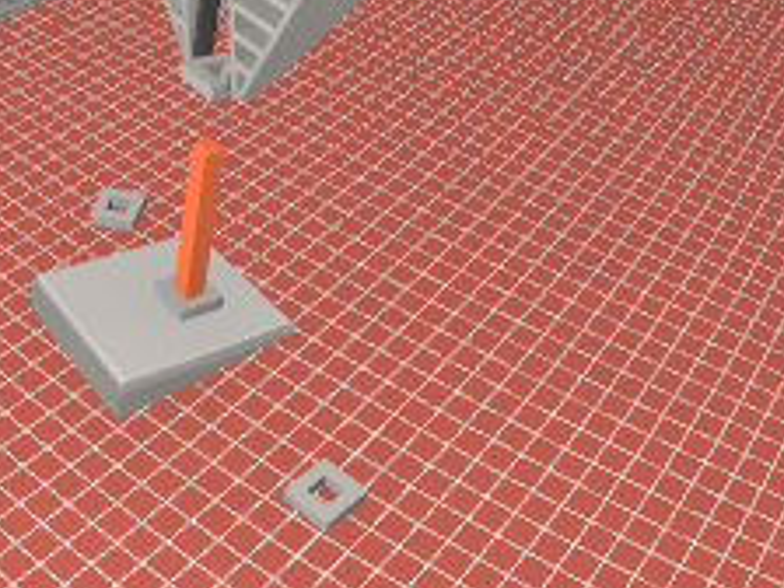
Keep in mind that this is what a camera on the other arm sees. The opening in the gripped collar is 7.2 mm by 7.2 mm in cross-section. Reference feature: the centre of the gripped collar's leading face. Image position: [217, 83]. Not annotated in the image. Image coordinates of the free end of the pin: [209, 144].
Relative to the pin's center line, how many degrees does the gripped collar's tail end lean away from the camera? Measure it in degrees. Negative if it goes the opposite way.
0.0
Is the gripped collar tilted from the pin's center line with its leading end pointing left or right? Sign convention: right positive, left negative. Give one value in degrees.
-0.2
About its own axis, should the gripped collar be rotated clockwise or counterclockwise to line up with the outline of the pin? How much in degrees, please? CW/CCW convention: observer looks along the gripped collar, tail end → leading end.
Hard to tell from this view: somewhere between 13.0° clockwise and 15.0° counterclockwise. A closer look or another angle would help.
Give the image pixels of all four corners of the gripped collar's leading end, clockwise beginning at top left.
[177, 75], [225, 66], [258, 92], [210, 102]
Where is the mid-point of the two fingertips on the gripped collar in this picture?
[219, 75]
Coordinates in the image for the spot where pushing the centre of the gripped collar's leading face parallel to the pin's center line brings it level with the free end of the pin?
[209, 144]
